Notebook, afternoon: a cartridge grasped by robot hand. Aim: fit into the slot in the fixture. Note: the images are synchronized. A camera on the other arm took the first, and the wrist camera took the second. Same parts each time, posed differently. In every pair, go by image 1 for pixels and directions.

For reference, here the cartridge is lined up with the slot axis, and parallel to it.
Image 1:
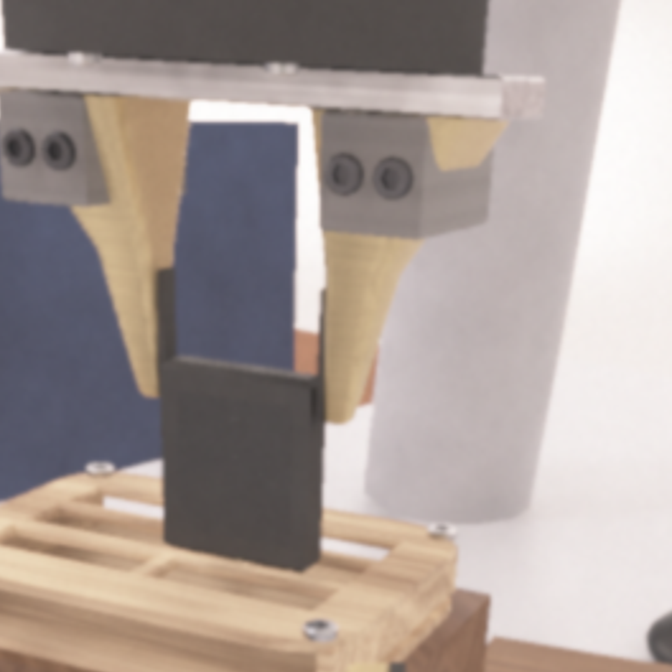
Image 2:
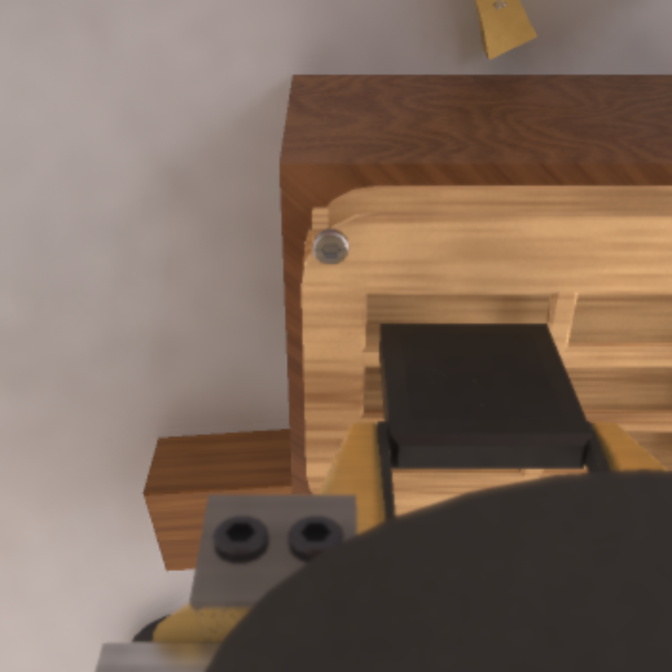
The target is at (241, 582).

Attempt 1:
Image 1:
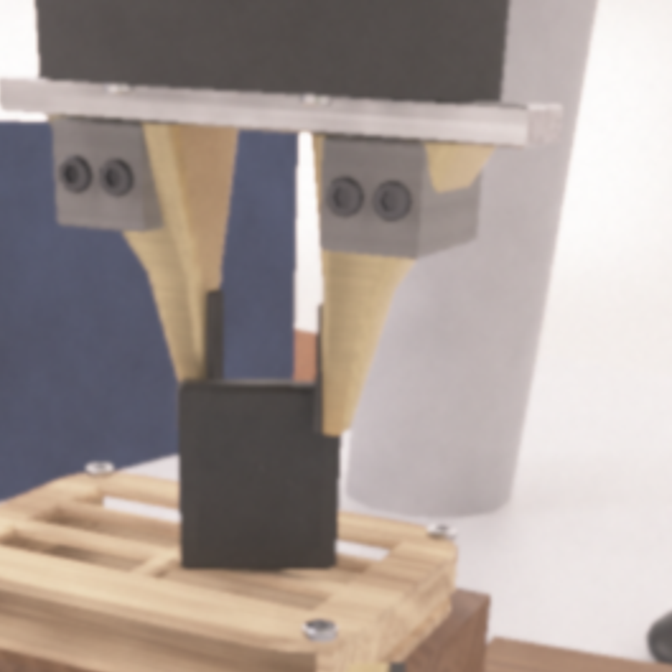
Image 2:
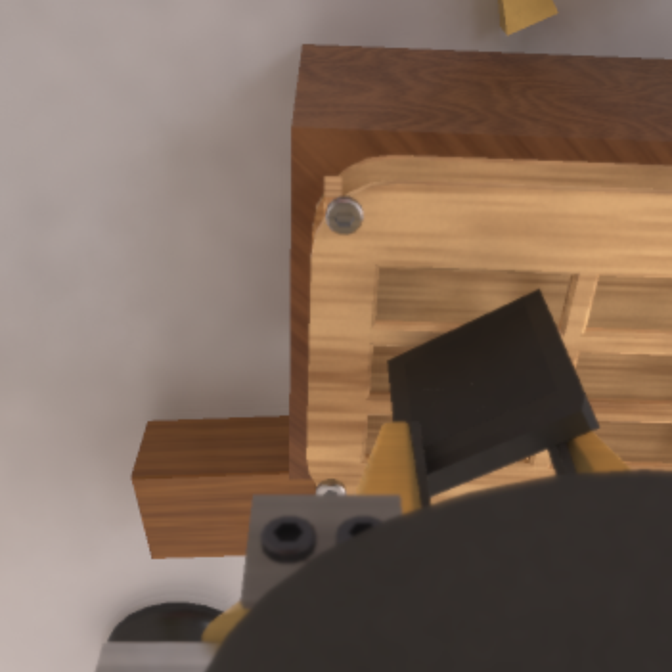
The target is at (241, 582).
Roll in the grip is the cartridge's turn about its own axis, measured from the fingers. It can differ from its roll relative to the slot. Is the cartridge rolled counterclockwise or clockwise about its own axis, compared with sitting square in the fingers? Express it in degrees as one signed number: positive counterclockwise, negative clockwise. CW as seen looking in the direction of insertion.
30

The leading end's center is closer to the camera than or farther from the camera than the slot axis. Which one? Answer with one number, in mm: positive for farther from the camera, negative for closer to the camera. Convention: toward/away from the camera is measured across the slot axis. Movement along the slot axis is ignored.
5.7

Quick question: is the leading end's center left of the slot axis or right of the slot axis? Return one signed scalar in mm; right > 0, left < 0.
3.2

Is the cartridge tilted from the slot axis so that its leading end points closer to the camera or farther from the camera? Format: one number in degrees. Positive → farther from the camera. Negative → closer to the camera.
0

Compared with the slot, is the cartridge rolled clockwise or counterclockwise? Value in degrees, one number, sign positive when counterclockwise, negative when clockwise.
32

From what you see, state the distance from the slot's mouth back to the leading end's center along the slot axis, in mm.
1.3 mm

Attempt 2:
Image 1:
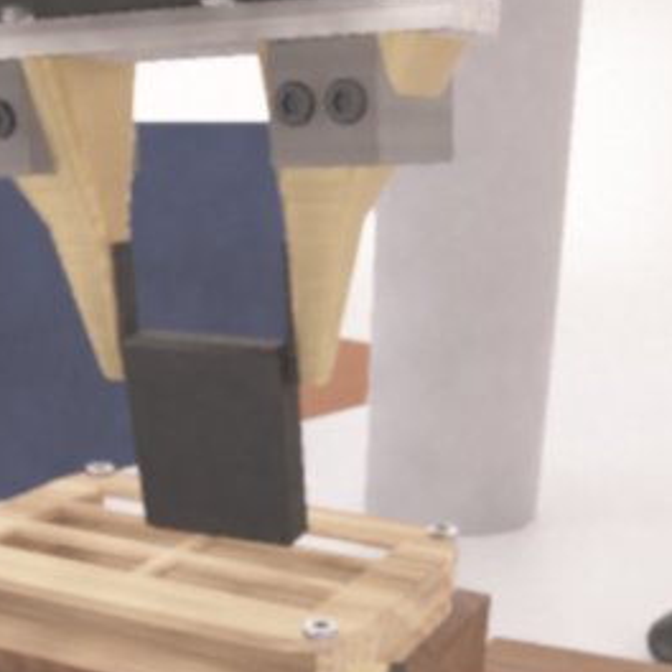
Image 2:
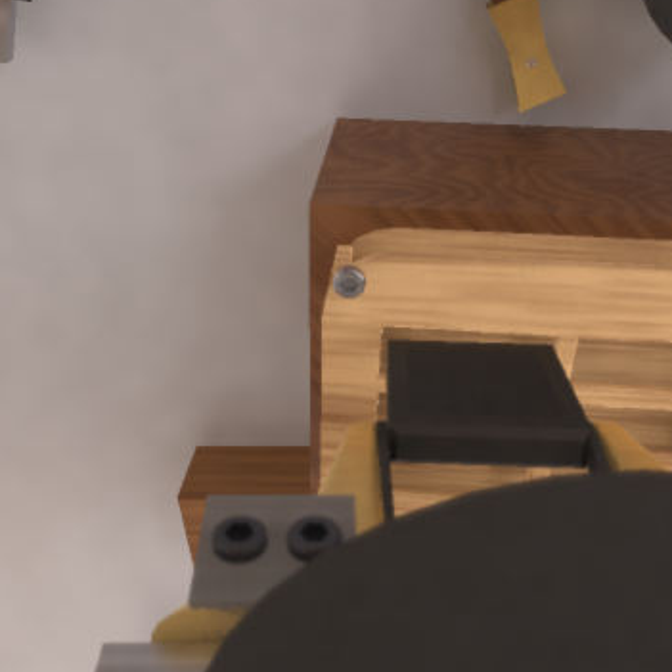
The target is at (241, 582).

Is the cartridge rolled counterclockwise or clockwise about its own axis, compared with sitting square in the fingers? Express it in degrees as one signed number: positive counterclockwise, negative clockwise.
-1

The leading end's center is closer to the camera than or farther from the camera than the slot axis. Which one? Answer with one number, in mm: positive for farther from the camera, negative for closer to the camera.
-6.7

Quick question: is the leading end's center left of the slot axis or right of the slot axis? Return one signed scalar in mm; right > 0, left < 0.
-2.8

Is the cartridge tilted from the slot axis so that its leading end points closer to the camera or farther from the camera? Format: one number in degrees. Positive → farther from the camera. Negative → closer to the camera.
5

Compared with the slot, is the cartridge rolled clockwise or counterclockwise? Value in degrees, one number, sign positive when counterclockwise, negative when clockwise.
1

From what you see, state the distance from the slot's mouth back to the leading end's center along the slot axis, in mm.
12.1 mm
